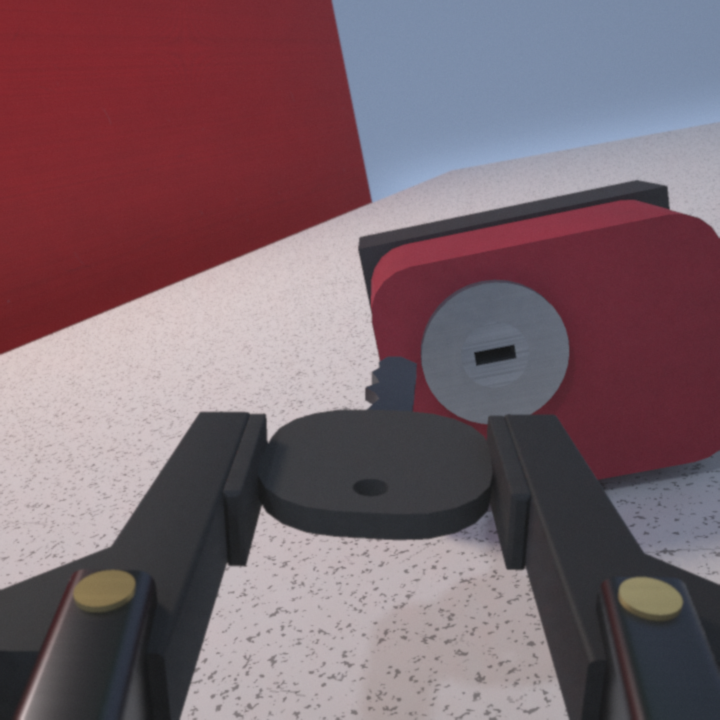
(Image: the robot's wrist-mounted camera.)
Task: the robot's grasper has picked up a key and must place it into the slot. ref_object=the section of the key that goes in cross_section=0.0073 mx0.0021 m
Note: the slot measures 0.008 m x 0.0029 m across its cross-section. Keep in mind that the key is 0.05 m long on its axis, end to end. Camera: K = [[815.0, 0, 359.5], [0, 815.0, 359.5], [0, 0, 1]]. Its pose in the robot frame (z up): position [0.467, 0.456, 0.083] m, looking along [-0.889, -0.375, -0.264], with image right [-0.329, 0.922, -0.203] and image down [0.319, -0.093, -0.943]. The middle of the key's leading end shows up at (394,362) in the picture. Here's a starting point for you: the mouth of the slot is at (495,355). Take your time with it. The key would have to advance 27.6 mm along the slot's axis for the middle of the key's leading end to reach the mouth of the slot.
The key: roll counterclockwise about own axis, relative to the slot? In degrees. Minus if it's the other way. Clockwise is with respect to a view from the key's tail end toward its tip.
-12
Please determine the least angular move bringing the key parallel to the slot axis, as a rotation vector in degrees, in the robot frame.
[1, -3, 5]
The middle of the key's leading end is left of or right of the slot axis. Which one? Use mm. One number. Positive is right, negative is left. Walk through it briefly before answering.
Tip at (394,362), slot at (495,355)
Gap along the axis ≈ 27.6 mm
Pushed straight in, it lands at (391,323)
Its miss has a component of 88.8 px left
Scale that way ≈ 5.15 px/mm
Offset = 88.8 / 5.15 = 17.2 mm
Final answer: -17.2
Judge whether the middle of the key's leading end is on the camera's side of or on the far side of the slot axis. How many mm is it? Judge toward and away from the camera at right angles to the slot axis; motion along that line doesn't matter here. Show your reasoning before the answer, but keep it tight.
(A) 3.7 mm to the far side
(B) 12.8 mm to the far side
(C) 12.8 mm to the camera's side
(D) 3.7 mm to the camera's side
Tip at (394,362), slot at (495,355)
Gap along the axis ≈ 27.6 mm
Pushed straight in, it lands at (391,323)
Its miss has a component of 63.0 px towards the camera
Scale that way ≈ 4.94 px/mm
Offset = 63.0 / 4.94 = 12.8 mm
Final answer: C
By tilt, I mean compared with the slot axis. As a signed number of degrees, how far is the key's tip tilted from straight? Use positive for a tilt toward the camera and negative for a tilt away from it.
+2°
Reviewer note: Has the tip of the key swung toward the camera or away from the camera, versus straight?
The tip has swung 2° toward the camera.
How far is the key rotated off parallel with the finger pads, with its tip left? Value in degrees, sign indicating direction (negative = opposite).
-4
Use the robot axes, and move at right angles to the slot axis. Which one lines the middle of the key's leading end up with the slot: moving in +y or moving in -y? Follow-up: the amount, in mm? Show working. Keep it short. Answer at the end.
Move right ≈ 17.2 mm, along [-0.32, 0.94, 0.13]
Move away from the camera ≈ 12.7 mm, along [-0.04, 0.13, -0.99]
y: 17.2 × 0.94 + 12.7 × 0.13 = 17.8 mm
Final answer: +y, 17.8 mm
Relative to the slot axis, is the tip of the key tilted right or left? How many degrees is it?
Right, 6°
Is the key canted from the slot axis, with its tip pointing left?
No
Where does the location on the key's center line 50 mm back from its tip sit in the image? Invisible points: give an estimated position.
(366,524)
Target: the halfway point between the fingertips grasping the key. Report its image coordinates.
(376,446)
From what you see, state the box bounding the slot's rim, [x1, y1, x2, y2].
[473, 344, 516, 365]
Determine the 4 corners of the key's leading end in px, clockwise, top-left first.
(388,356), (401,356), (401,369), (387,368)
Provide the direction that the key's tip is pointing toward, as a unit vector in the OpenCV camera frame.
[0.10, -0.33, 0.94]
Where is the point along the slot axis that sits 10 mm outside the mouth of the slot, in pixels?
(503,369)
